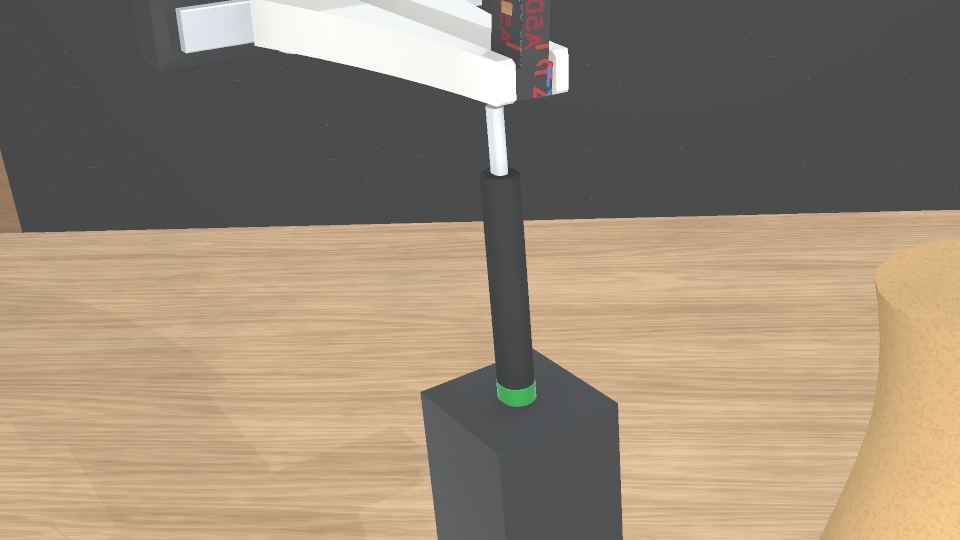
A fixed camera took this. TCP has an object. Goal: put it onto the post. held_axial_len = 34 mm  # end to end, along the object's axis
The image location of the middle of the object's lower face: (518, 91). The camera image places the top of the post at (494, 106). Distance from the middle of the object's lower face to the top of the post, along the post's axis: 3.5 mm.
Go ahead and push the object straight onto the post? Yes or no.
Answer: No. Swing the object's tail end 5° to the left, pivoting on its lower end. Move the object 7.3 mm to the left. Then push it straight on.
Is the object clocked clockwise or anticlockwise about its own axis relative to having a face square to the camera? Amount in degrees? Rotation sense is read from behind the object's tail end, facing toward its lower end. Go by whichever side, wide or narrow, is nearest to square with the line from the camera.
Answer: anticlockwise, 34°
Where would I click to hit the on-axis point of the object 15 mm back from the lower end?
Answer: (519, 40)
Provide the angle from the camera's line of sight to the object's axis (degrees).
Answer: 73°
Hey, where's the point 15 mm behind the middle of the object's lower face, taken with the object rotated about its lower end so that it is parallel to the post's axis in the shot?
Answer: (515, 40)
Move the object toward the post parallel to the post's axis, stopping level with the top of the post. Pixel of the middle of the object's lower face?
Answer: (519, 103)
